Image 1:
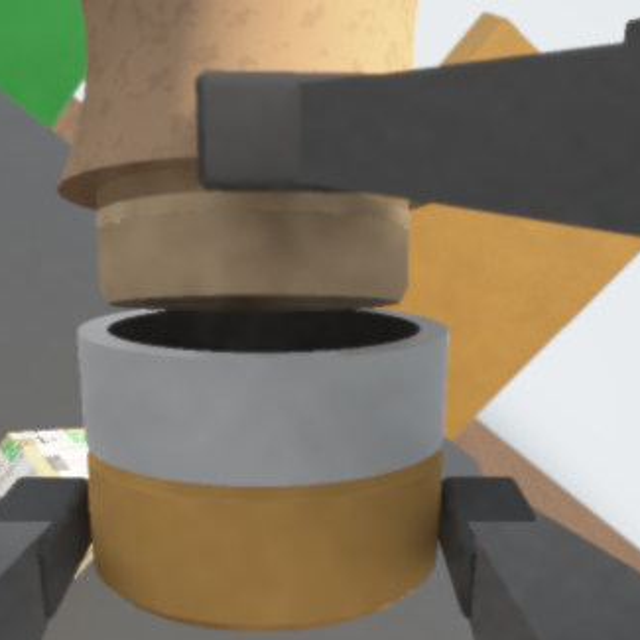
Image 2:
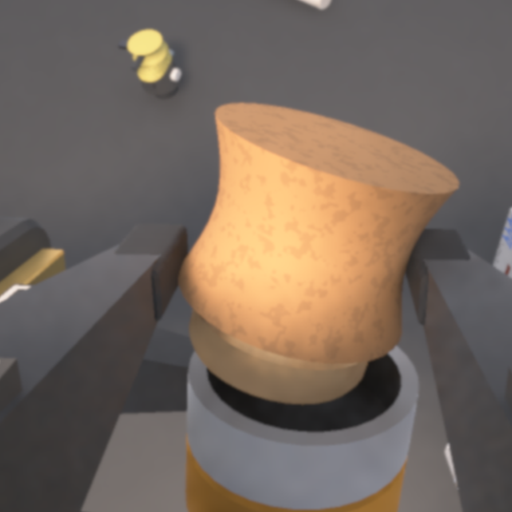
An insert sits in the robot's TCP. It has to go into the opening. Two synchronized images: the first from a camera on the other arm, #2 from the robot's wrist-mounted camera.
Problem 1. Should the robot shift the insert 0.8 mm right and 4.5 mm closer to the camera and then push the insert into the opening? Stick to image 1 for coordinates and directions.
Not yet. That move goes the wrong way. Tilt the insert's rear end 11° closer to the camera, pivoting on its leading end. Move the insert 0.8 mm right and 4.5 mm farther from the camera. Then push it straight in.
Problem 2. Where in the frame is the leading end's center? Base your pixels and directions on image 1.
(255, 304)
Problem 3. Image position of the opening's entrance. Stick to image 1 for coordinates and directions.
(264, 325)
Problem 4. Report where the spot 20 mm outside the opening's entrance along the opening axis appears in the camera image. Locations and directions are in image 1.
(262, 97)
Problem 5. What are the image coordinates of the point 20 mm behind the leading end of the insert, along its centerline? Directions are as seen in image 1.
(252, 69)
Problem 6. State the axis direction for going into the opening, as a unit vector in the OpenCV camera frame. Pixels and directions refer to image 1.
[-0.01, 0.95, 0.30]
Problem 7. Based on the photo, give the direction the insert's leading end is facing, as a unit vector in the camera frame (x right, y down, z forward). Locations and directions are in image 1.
[0.01, 0.99, 0.12]
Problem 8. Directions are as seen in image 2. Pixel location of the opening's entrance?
(305, 368)
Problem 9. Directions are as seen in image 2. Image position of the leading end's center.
(276, 348)
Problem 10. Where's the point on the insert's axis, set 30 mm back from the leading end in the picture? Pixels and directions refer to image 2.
(333, 162)
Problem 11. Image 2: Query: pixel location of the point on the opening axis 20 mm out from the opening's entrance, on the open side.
(317, 246)
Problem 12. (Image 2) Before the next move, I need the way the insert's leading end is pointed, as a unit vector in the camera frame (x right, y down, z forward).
[-0.28, 0.90, 0.32]
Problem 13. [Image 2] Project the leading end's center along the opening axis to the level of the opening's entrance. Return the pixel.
(275, 362)
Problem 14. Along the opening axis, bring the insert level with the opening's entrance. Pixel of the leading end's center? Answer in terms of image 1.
(256, 333)
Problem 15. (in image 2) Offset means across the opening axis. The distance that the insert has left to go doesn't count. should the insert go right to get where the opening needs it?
yes
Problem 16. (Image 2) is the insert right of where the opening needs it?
no
